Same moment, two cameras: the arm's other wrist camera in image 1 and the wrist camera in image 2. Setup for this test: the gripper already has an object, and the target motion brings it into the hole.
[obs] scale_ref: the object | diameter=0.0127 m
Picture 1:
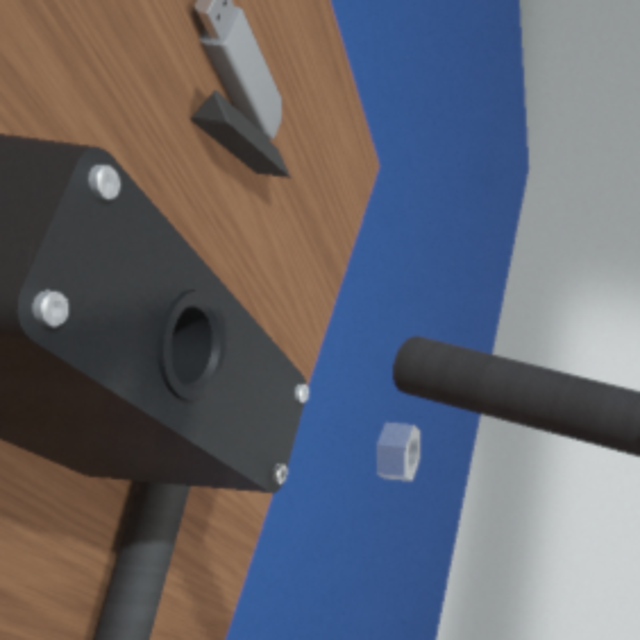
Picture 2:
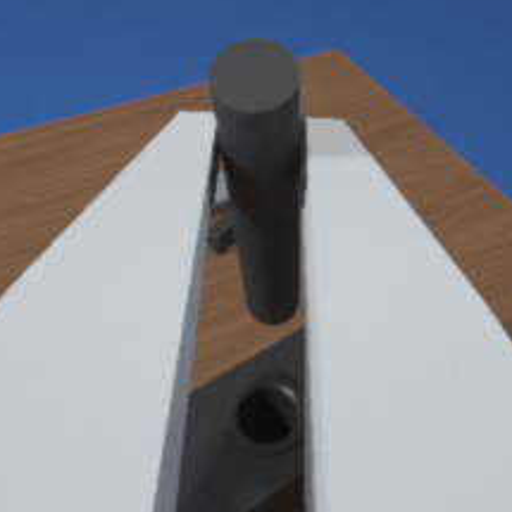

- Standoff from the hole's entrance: 43.1 mm
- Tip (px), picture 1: (412, 364)
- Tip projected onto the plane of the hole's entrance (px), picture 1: (198, 341)
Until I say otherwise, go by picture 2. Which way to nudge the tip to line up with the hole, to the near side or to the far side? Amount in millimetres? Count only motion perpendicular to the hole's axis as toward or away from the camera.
0.7 mm to the near side
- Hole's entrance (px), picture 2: (267, 411)
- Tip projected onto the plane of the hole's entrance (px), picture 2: (264, 409)
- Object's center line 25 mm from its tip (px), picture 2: (269, 256)
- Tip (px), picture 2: (272, 298)
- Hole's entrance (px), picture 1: (197, 345)
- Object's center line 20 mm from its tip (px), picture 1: (494, 386)
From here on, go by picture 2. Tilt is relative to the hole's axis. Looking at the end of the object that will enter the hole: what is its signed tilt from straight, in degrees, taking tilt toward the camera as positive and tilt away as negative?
-21°
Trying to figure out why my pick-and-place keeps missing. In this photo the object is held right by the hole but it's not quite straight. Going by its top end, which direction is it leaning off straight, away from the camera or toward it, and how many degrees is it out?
Toward the camera, 21°
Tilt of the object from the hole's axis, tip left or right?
Right
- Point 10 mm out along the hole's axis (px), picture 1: (248, 351)
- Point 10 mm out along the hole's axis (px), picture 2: (269, 388)
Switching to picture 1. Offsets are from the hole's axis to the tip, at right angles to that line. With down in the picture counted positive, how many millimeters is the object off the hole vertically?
-1.0 mm
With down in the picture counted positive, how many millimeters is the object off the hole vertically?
-1.0 mm
